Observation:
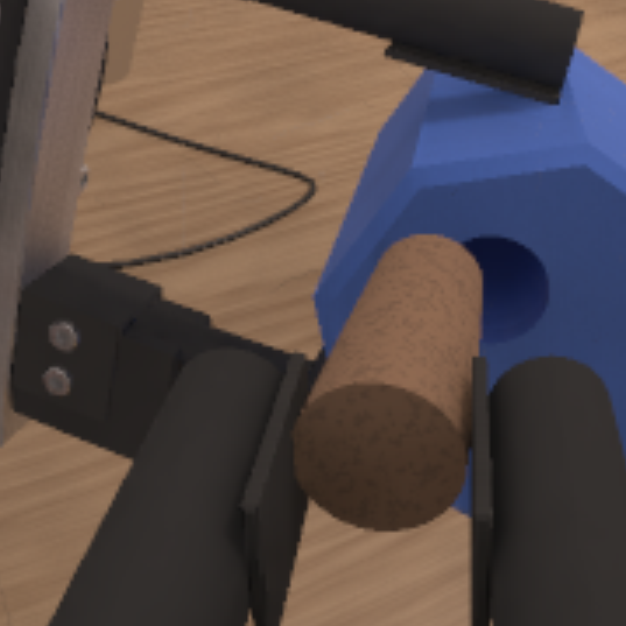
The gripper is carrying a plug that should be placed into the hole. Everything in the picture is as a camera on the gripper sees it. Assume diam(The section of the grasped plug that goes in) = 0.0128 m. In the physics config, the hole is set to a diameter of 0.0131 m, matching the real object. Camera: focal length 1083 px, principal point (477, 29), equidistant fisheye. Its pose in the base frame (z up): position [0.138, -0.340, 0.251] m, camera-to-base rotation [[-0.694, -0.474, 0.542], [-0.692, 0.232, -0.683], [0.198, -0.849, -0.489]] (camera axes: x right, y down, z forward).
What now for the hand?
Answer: Tilt the plug's rear end 3.1° right, pivoting on its tip. Shift the plug 7 mm right and 3 mm away from the camera. Then slide it straight in.
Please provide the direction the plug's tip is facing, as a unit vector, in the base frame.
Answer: [0.56, -0.76, -0.33]
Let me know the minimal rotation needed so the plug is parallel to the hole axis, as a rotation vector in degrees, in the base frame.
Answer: [1, 0, 3]
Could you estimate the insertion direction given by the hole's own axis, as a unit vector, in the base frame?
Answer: [0.60, -0.72, -0.34]
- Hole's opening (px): (490, 290)
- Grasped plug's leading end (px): (428, 285)
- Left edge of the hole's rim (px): (431, 286)
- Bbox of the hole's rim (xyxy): [431, 236, 549, 343]
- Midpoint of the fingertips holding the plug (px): (390, 422)
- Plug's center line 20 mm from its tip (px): (403, 372)
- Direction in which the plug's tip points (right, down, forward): [0.07, -0.16, 0.98]
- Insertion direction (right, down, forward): [0.01, -0.16, 0.99]
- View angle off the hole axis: 23.2°
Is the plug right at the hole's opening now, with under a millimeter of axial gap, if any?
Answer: No
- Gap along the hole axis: 6 mm
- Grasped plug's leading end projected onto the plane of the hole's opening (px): (431, 264)
